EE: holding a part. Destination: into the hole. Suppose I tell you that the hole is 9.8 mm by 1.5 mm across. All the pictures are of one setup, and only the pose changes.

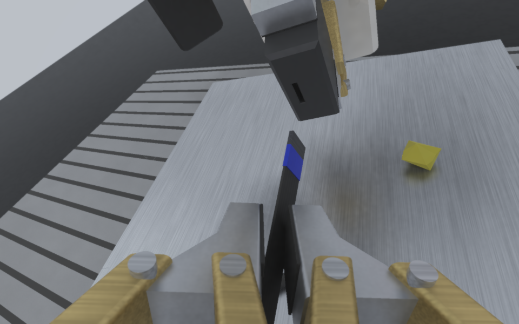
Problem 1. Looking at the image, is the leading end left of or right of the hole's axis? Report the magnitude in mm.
Left, 0.8 mm
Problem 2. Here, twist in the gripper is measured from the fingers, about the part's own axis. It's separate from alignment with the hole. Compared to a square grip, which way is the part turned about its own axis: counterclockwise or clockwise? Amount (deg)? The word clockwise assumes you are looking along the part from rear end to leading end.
Counterclockwise, 30°
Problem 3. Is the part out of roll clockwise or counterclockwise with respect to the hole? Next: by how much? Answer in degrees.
Counterclockwise, 5°
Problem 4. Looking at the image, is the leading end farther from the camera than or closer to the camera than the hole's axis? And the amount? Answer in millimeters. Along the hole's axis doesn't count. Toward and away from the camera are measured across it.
Closer, 4.2 mm
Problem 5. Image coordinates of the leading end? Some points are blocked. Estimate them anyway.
[297, 139]

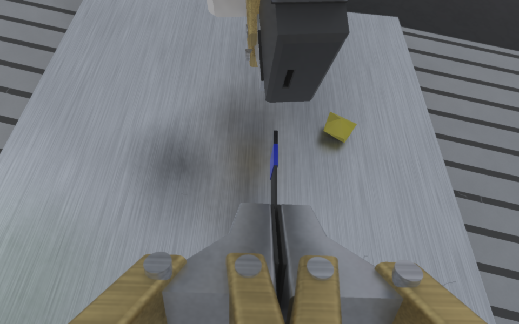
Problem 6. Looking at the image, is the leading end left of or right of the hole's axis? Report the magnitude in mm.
Left, 5.0 mm
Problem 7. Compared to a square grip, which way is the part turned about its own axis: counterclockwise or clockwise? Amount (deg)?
Clockwise, 1°
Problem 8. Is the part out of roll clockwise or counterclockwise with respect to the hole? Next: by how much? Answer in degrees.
Clockwise, 1°
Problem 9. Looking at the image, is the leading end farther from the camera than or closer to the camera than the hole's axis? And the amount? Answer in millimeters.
Farther, 8.4 mm
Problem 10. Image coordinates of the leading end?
[273, 139]
